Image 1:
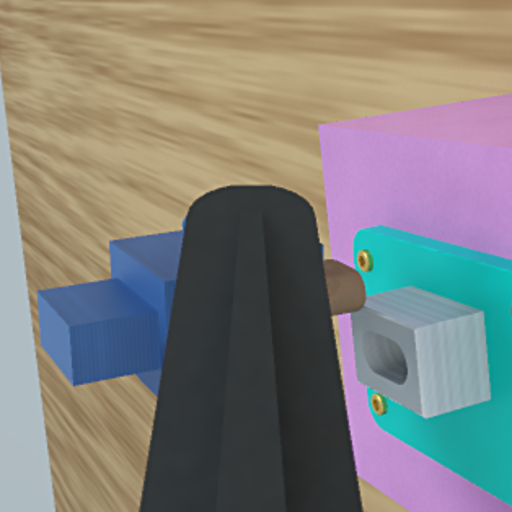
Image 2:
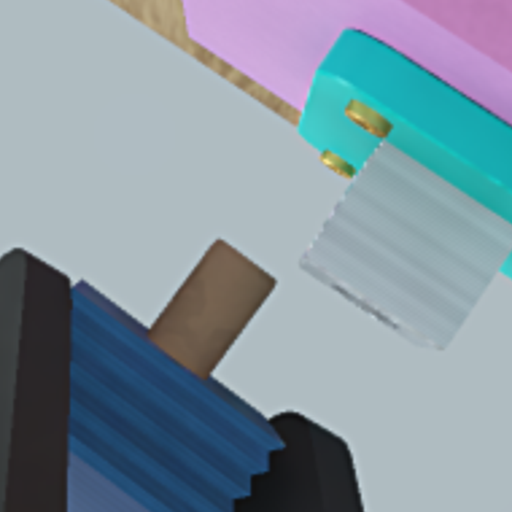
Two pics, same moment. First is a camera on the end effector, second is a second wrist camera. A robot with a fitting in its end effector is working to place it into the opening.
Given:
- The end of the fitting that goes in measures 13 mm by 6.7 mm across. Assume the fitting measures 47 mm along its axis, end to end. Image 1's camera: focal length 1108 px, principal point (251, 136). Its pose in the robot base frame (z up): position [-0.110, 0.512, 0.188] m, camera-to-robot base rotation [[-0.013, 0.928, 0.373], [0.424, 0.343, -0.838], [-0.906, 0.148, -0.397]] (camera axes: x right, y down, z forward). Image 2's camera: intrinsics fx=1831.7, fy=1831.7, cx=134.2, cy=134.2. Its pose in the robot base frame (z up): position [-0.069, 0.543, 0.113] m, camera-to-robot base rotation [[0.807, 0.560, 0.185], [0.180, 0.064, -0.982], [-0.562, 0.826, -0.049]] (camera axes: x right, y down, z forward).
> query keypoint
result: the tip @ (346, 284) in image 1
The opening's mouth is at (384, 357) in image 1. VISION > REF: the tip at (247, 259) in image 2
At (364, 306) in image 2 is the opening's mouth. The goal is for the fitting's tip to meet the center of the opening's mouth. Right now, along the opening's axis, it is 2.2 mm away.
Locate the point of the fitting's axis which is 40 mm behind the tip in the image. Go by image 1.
(101, 327)
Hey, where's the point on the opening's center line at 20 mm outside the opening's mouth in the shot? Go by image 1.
(267, 387)
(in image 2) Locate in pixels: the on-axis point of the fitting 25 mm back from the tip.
(84, 479)
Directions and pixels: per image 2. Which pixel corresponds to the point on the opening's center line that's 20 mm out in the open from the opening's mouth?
(237, 495)
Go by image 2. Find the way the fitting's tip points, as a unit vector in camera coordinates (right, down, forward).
[0.60, -0.80, 0.04]
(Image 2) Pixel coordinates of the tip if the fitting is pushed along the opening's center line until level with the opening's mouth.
(260, 239)
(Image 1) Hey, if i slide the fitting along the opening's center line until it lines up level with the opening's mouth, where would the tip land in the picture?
(358, 281)
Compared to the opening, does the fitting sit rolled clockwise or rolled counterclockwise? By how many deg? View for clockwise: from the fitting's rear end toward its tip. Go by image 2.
Clockwise, 3.9°
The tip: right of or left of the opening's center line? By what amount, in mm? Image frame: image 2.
Left, 11.1 mm
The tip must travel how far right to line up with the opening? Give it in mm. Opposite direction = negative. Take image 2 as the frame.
+11.1
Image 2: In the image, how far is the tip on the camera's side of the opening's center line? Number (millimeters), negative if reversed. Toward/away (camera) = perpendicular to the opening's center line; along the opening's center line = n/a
-5.6
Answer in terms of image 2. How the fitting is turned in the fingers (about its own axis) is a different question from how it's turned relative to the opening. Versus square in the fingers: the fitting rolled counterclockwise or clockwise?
Counterclockwise
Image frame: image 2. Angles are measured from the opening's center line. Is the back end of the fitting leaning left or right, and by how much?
Left, 2.5°
